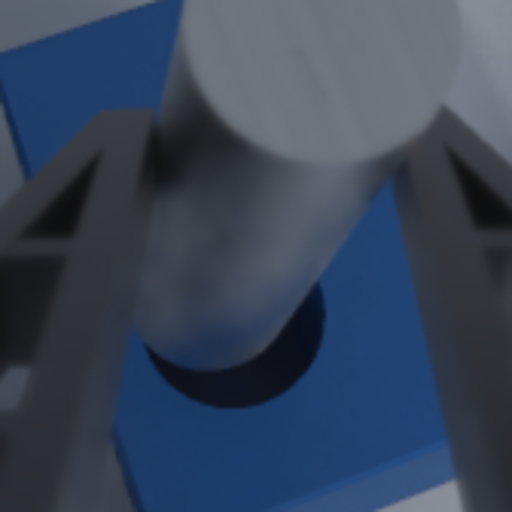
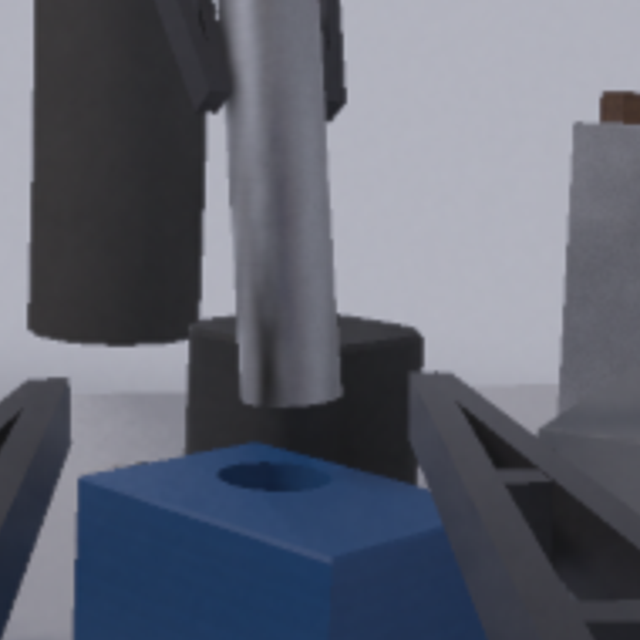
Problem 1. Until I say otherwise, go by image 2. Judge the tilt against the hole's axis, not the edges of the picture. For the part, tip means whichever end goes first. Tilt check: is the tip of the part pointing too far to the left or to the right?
right
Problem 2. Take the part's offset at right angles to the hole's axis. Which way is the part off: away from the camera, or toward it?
away
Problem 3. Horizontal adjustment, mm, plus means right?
-2.2 mm
